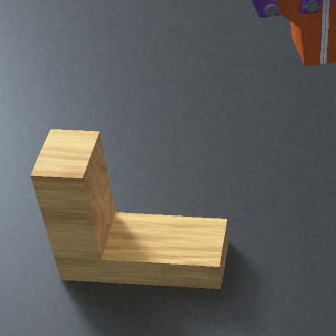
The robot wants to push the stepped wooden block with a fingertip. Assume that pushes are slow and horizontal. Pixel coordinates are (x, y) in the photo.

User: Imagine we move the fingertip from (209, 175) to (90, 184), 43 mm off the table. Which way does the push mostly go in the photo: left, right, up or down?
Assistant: left

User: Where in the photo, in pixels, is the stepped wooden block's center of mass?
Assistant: (112, 224)

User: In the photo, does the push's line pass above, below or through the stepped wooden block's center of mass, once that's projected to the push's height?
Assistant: Above it

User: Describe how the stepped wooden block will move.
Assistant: It slides, and turns counterclockwise by about 15° (seen from above).
